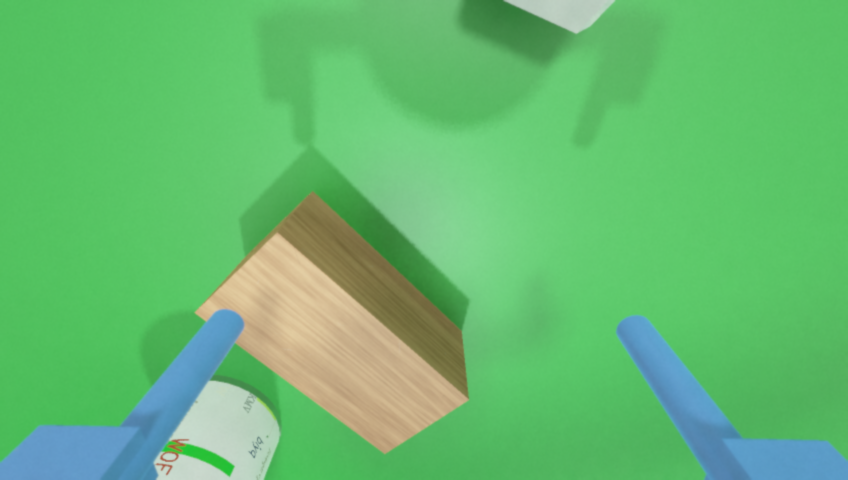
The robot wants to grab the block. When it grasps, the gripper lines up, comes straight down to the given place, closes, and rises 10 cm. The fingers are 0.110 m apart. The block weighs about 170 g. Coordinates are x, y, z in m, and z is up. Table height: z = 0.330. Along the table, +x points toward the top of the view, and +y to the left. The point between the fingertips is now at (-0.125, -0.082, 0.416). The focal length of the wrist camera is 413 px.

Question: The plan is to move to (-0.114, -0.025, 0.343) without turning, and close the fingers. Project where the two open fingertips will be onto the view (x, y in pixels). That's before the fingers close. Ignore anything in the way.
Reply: (182, 204) and (426, 207)

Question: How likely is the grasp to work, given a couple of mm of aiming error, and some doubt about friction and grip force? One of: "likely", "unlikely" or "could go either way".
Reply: unlikely
